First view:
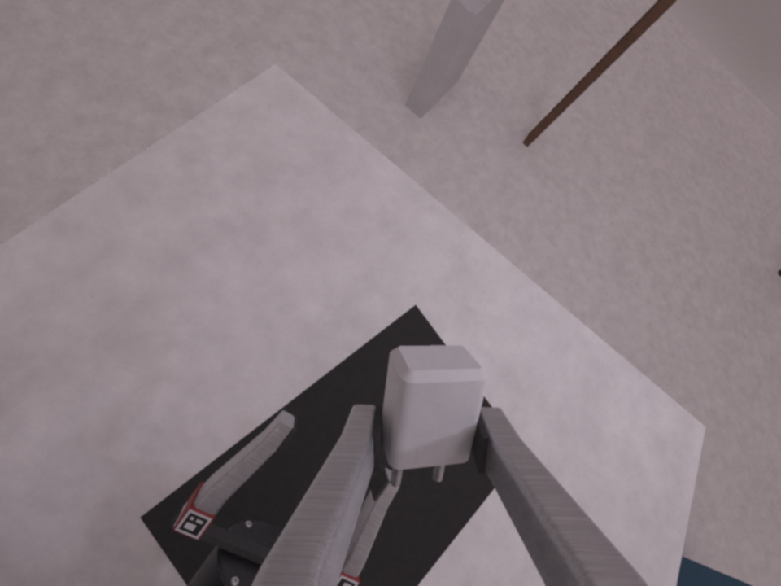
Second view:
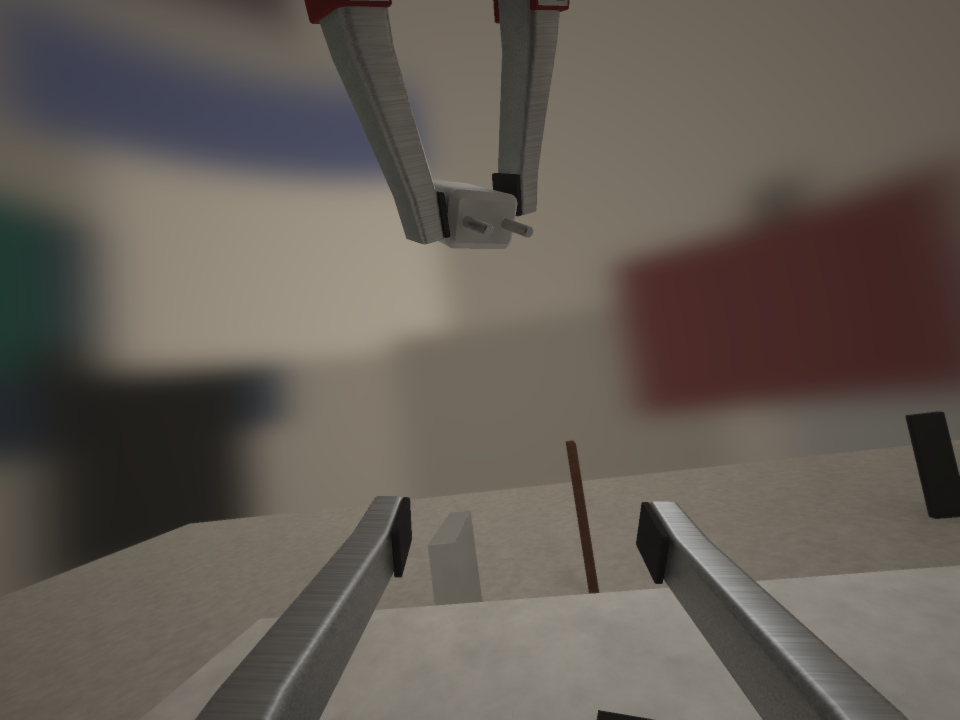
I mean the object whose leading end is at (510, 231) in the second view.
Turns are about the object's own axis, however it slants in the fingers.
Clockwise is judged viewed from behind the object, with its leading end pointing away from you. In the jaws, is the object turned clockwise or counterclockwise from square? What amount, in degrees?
counterclockwise, 14 deg
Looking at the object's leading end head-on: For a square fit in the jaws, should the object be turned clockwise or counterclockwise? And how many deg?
counterclockwise, 14 deg
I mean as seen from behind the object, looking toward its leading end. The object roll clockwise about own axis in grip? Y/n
no
